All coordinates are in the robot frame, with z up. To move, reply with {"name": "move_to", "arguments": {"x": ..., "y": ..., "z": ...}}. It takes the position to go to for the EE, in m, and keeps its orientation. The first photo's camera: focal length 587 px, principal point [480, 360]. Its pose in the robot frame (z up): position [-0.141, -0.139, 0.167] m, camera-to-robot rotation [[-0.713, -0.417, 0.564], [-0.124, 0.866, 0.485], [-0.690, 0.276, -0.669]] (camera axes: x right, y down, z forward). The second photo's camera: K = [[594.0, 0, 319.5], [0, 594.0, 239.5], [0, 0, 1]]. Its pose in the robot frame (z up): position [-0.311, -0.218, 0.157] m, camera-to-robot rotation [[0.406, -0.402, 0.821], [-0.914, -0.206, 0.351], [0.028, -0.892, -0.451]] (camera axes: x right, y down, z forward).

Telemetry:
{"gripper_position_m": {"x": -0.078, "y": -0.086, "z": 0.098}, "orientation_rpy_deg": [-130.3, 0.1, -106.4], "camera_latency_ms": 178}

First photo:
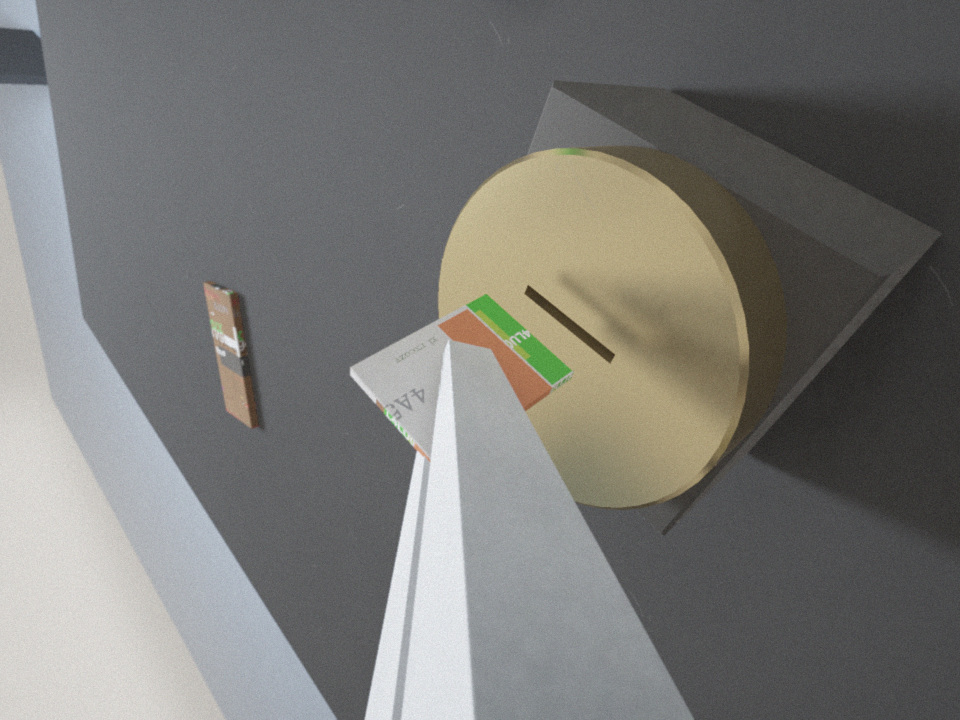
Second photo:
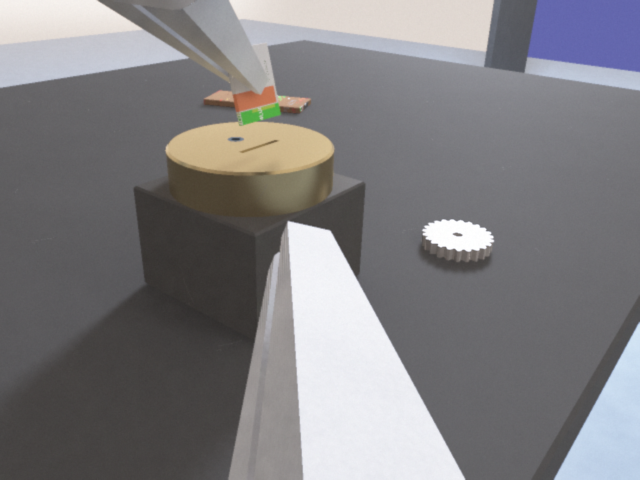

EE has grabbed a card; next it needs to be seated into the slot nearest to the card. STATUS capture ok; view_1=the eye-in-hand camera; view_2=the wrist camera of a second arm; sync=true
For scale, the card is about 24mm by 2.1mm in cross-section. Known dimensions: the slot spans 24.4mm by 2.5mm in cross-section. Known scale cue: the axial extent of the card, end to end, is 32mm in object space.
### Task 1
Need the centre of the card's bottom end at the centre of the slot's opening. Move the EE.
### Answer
{"name": "move_to", "arguments": {"x": -0.079, "y": -0.086, "z": 0.086}}
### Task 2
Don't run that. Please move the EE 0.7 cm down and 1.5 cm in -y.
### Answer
{"name": "move_to", "arguments": {"x": -0.078, "y": -0.101, "z": 0.091}}
